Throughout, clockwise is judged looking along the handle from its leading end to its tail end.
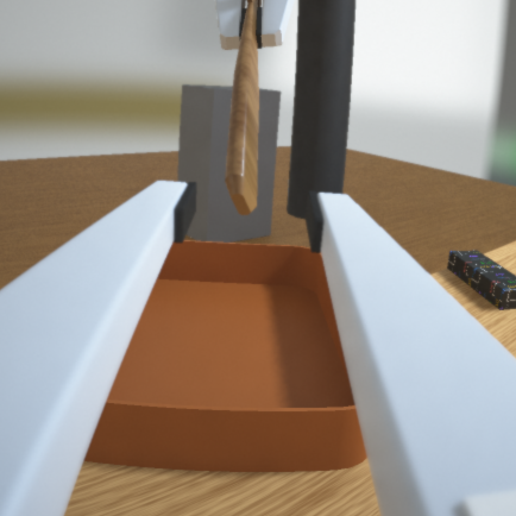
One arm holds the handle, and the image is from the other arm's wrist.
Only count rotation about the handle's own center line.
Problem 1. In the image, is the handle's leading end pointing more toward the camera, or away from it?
toward
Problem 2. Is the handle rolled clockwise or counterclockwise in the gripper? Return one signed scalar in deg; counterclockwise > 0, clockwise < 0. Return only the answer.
10
